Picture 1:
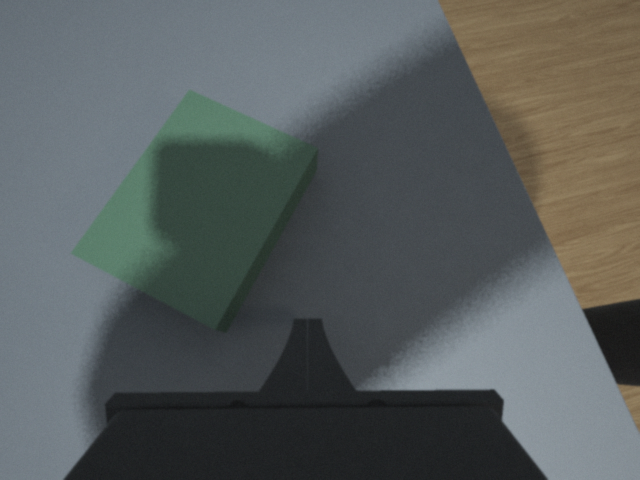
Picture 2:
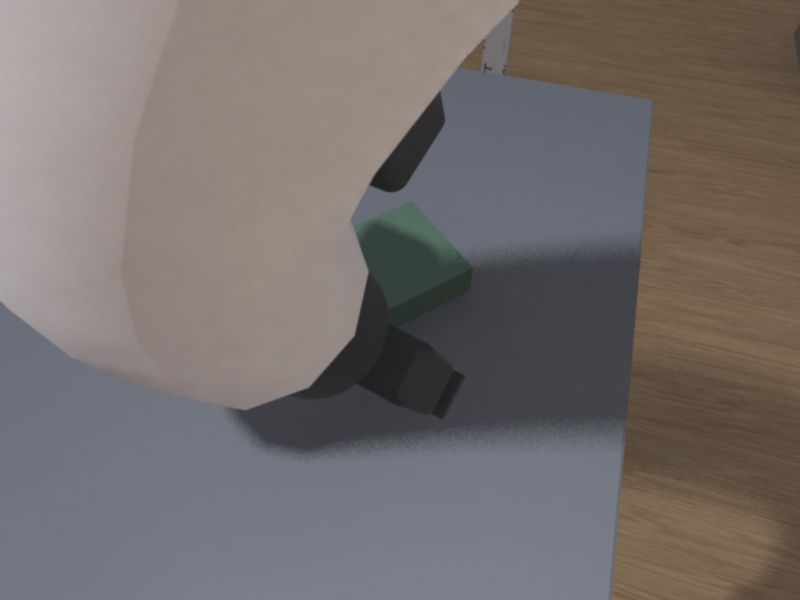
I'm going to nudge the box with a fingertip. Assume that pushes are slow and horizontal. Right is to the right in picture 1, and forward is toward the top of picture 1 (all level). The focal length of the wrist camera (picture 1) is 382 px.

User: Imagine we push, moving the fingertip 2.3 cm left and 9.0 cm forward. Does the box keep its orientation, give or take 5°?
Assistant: No

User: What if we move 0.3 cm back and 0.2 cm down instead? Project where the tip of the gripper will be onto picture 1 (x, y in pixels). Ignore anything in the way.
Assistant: (307, 332)
